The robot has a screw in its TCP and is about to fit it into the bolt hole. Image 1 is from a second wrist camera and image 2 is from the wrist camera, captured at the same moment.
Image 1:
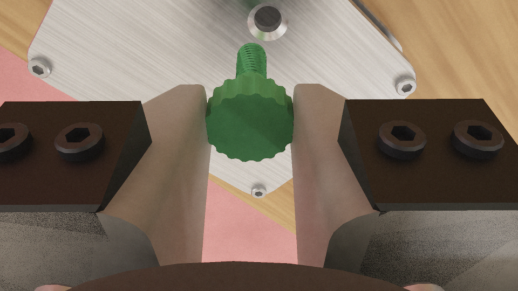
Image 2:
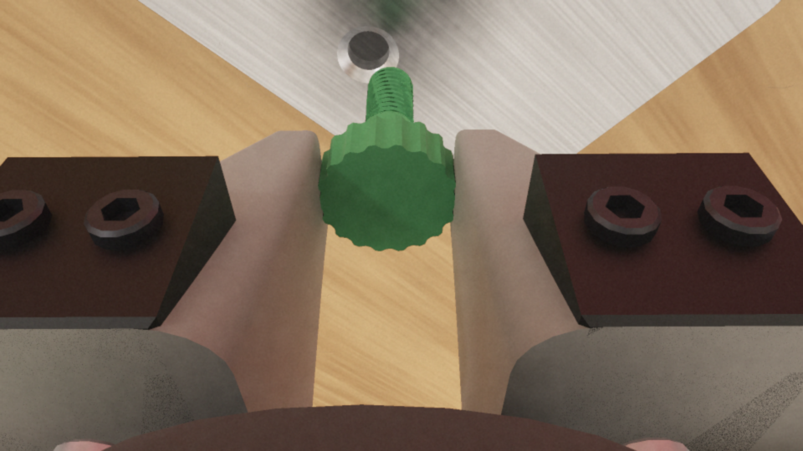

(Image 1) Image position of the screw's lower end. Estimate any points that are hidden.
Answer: (251, 55)

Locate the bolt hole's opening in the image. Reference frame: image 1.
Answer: (267, 22)

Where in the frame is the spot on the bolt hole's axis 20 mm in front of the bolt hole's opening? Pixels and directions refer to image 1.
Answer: (269, 57)

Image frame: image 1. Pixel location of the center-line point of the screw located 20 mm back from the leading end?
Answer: (250, 99)

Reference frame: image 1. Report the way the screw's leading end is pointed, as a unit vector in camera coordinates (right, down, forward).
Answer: [0.00, -0.68, 0.73]

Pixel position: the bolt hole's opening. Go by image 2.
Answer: (368, 55)

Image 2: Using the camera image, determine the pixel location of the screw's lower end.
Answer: (390, 86)

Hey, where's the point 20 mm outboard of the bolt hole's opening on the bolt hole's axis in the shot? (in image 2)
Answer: (363, 110)

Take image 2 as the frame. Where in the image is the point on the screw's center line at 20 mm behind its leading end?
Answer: (388, 154)

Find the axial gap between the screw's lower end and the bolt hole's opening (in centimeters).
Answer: 1.5

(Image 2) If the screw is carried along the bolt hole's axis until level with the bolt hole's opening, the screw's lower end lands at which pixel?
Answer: (391, 45)

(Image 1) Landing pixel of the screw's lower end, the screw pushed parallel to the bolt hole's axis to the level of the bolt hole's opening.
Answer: (252, 29)

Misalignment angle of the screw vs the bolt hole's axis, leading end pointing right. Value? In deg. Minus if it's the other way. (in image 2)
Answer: 0

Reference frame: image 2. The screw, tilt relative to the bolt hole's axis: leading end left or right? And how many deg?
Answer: 0°

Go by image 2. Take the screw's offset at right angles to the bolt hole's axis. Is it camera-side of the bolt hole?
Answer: Yes.

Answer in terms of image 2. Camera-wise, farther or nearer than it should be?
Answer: Nearer

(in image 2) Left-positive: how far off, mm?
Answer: -4 mm

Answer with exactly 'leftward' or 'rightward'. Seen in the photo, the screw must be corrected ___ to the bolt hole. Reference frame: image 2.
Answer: leftward

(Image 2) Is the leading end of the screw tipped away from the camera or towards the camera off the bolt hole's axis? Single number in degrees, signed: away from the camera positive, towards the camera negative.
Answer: 0
